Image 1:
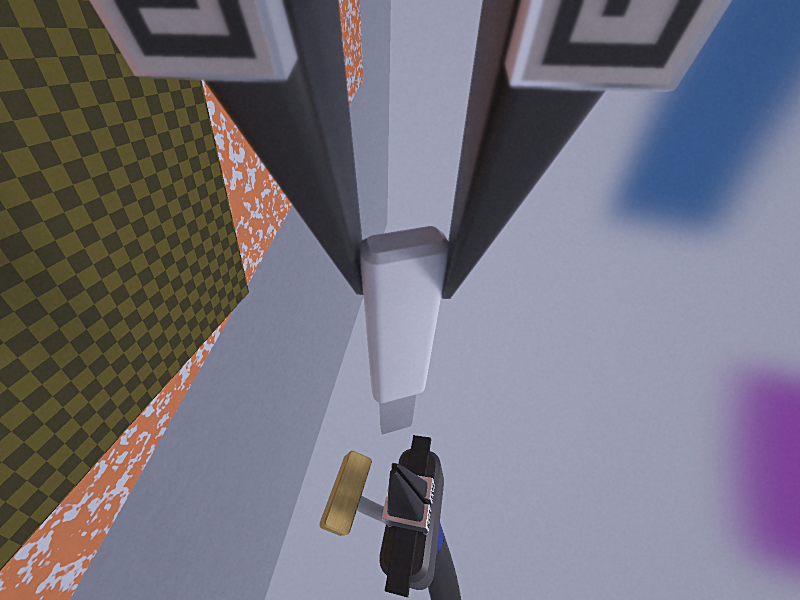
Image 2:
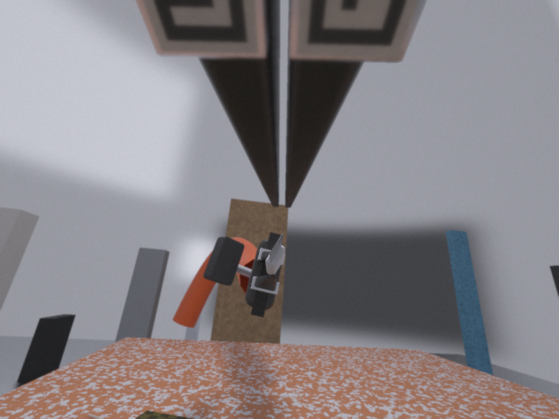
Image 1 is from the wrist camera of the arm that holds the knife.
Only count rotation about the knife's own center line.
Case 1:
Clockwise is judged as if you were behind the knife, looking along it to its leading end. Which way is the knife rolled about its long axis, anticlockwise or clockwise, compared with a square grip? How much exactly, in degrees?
anticlockwise, 20°
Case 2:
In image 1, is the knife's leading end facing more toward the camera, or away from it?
away
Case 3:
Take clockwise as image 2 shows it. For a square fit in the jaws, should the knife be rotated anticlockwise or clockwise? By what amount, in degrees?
anticlockwise, 20°
